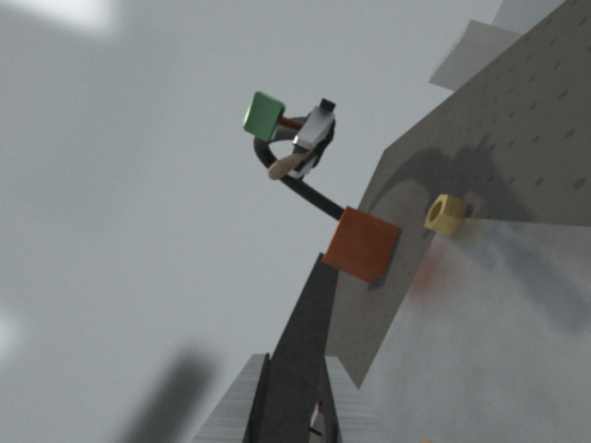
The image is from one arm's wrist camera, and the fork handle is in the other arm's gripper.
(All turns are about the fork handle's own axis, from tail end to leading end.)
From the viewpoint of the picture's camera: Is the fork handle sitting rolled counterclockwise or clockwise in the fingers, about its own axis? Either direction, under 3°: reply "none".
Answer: Clockwise
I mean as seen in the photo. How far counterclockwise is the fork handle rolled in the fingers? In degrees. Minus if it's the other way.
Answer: -21
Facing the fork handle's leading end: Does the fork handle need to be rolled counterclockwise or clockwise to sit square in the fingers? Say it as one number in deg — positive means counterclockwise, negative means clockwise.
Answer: 21
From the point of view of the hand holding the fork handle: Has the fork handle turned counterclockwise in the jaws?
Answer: Yes
